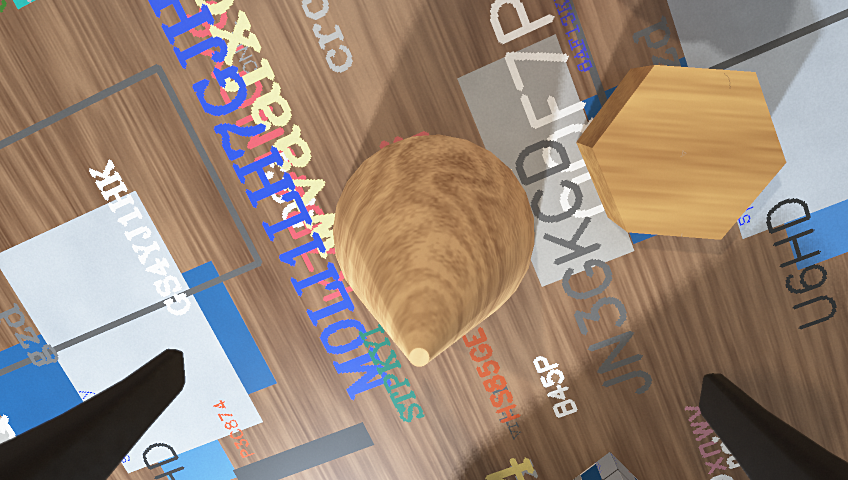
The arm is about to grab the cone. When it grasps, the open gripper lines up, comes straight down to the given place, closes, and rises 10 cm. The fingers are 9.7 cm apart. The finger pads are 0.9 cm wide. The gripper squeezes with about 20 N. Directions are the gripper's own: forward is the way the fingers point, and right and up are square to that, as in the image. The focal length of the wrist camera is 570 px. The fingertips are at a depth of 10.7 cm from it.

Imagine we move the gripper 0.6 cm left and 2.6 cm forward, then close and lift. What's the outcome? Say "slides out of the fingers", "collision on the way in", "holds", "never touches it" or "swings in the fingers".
holds

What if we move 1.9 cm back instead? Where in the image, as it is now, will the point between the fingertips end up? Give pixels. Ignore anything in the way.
[436, 439]

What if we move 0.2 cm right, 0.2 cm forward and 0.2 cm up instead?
[448, 366]

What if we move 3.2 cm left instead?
[269, 371]

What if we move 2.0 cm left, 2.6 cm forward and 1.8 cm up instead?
[356, 246]

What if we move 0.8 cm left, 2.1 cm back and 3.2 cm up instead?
[389, 240]

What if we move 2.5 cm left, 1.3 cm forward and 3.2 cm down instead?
[325, 478]

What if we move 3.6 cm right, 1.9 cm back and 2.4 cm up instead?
[696, 304]
